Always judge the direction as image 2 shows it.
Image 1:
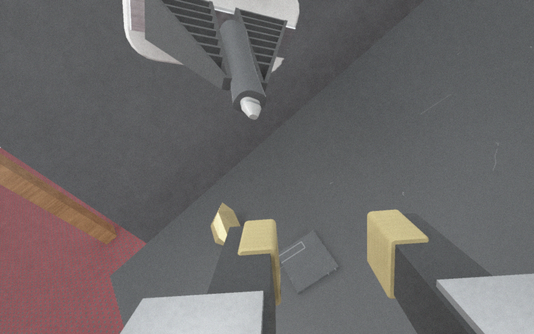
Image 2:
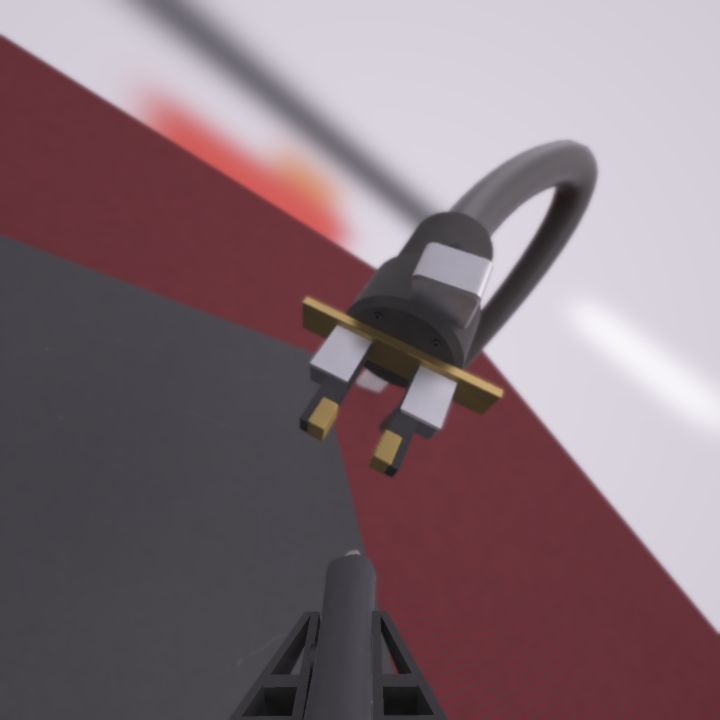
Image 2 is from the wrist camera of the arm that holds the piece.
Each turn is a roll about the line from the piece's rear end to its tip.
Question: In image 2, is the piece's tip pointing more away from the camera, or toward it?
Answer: Away

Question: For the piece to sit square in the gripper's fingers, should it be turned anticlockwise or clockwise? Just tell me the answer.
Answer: Clockwise
